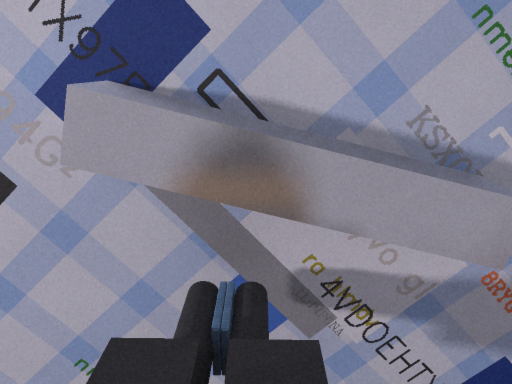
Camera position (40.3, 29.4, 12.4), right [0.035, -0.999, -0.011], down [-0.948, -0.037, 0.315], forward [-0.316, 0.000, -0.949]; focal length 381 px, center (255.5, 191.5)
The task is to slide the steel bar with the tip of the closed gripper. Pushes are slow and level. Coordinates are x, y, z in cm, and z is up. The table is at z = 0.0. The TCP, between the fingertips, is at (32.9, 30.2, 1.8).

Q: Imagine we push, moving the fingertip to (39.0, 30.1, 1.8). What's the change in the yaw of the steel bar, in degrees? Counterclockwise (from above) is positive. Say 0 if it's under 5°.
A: -28

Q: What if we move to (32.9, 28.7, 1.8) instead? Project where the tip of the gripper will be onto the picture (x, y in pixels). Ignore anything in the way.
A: (273, 303)
